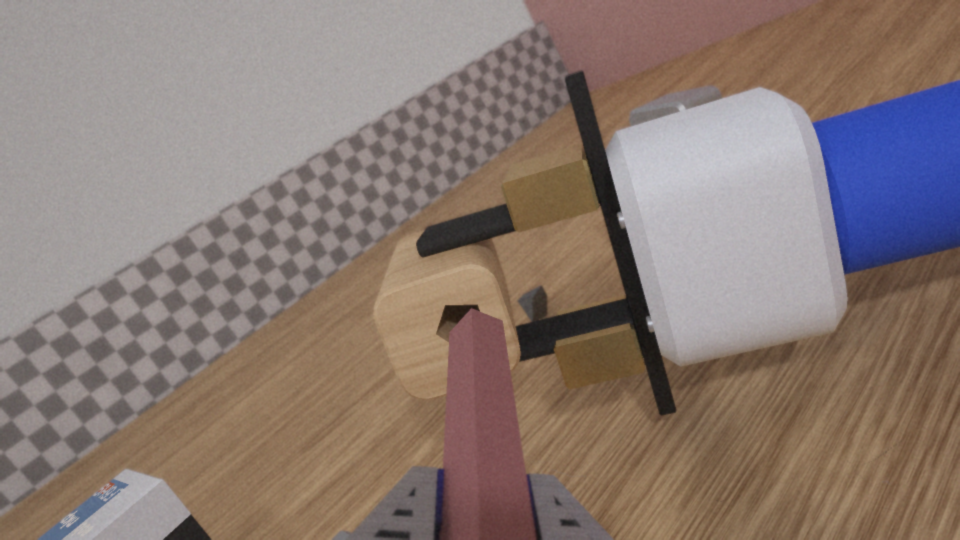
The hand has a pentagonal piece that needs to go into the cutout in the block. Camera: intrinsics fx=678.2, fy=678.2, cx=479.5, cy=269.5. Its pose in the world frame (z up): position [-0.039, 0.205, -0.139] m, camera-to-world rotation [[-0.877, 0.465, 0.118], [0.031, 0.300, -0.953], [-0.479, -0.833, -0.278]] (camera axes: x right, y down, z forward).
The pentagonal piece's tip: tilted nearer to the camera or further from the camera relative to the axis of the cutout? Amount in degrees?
1 degree nearer

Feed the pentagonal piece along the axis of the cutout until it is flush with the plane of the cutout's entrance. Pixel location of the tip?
(476, 310)

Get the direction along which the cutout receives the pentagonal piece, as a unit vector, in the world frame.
[0.00, -1.00, -0.01]

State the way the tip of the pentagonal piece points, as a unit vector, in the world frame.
[-0.01, -1.00, -0.01]

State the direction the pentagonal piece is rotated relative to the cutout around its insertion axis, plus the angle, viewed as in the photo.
clockwise, 23°

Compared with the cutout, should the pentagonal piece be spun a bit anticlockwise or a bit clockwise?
anticlockwise

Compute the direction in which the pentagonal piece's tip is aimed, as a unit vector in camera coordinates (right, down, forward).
[-0.02, -0.30, 0.95]

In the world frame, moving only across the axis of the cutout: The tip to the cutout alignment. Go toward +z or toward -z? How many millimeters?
2.2 mm -z

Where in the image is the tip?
(478, 334)

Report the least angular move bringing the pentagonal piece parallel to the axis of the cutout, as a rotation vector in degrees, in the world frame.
[0, 0, 0]

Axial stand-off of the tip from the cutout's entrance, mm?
19.0 mm

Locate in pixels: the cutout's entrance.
(461, 325)

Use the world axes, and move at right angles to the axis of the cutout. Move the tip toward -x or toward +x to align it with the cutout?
+x

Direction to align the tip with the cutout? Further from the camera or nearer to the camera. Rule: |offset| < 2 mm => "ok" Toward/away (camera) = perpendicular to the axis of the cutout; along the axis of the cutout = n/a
further

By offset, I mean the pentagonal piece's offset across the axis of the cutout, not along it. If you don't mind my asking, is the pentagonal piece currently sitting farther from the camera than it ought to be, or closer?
closer
